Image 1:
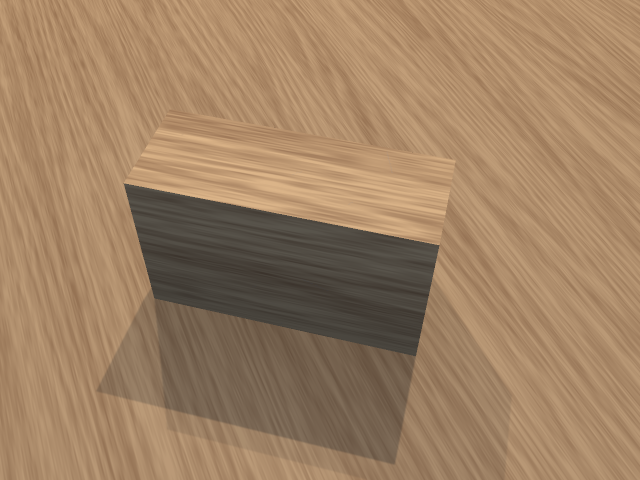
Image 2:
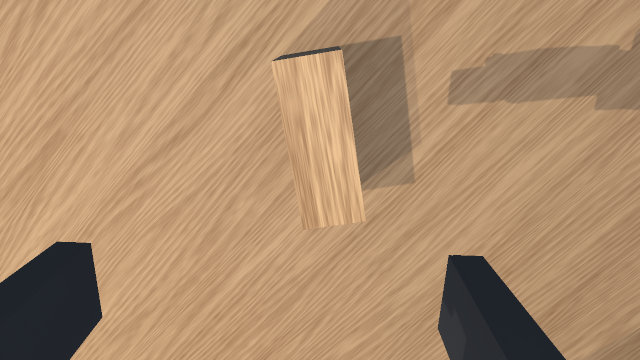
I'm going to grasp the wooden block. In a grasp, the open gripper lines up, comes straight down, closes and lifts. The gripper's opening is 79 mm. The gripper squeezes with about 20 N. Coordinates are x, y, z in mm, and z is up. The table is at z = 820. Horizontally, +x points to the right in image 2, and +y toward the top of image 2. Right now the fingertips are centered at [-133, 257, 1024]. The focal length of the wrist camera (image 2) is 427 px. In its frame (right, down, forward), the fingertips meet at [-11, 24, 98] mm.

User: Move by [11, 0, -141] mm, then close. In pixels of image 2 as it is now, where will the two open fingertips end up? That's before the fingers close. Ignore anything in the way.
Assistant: [248, 137] and [394, 142]

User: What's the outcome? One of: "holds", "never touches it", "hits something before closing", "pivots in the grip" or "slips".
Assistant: never touches it

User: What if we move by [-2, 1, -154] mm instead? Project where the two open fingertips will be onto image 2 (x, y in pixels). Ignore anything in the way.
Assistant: [228, 129] and [366, 134]

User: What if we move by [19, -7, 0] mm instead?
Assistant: [182, 309] and [519, 320]

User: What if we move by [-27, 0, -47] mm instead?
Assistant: [86, 203] and [324, 211]
